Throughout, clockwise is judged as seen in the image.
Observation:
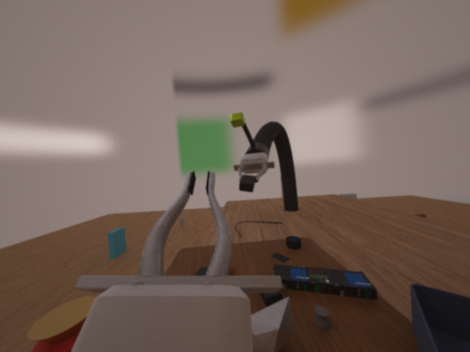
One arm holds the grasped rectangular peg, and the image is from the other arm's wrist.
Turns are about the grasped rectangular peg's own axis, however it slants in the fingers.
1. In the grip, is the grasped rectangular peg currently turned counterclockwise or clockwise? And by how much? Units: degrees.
clockwise, 11 degrees
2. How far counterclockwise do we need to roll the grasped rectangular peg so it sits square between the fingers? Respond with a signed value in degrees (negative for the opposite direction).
11
